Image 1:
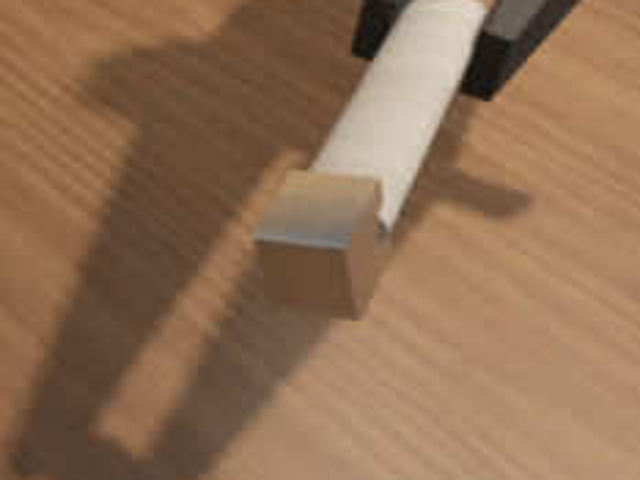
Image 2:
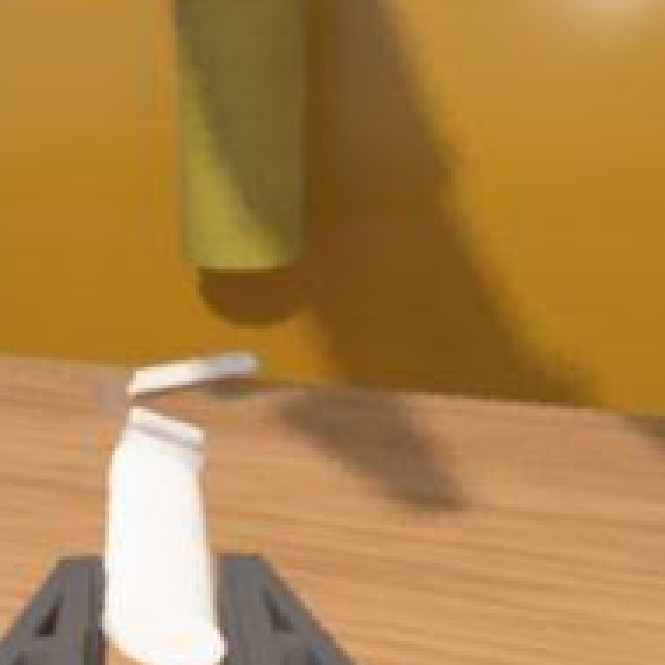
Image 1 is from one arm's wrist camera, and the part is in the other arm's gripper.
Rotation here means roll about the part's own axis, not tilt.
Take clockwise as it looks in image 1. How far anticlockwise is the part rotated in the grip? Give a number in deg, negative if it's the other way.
21
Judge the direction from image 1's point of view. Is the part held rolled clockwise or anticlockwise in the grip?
Anticlockwise
